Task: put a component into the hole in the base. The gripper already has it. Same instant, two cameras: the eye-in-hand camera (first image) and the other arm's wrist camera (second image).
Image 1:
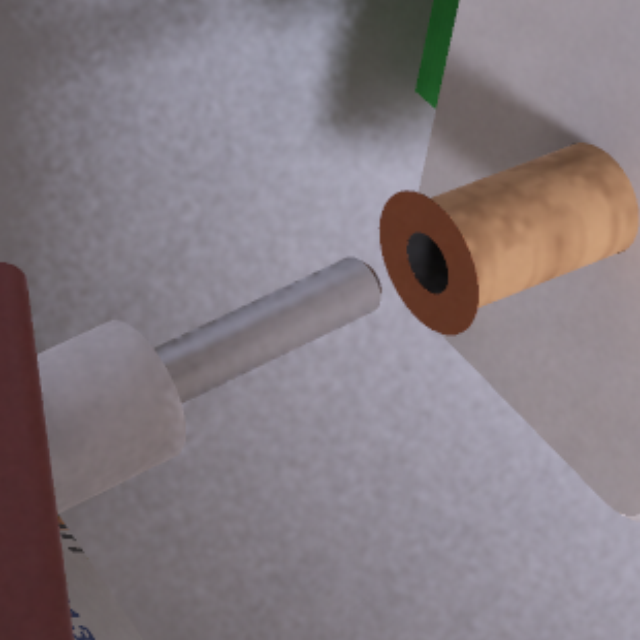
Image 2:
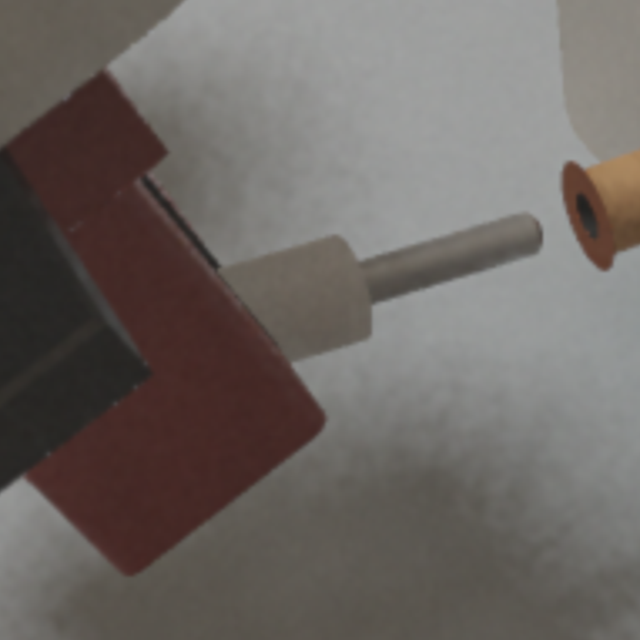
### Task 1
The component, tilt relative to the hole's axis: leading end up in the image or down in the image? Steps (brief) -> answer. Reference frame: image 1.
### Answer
Leading end at (367, 280)
20 mm back along its center line: (115, 401)
If it were straight, that would be at (102, 382)
The difference has a component of 22.1 px down in the image
At about 15.8 px/mm, that's 22.1 / 15.8 = 1.4 mm
Its back end leans asin(1.4 / 20) = 4° that way, so its leading end points up in the image
Answer: up
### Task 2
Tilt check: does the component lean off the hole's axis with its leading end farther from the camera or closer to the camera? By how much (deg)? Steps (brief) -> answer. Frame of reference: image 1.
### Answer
Leading end at (367, 280)
20 mm back along its center line: (115, 401)
If it were straight, that would be at (102, 382)
The difference has a component of 4.0 px closer to the camera
At about 5.61 px/mm, that's 4.0 / 5.61 = 0.7 mm
Its back end leans asin(0.7 / 20) = 2° that way, so its leading end points farther from the camera
Answer: farther, 2 degrees
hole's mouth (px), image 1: (427, 263)
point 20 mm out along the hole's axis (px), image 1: (168, 362)
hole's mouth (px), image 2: (587, 216)
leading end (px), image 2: (536, 231)
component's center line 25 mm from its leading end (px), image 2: (275, 310)
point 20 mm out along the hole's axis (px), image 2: (382, 290)
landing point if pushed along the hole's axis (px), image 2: (585, 213)
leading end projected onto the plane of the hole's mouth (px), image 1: (428, 257)
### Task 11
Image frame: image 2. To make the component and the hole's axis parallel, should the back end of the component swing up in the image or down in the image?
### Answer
down
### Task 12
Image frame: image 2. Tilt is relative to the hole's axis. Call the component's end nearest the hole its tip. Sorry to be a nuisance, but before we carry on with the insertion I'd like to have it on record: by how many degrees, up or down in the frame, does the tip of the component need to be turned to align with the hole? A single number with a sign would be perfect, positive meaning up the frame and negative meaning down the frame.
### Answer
+3°
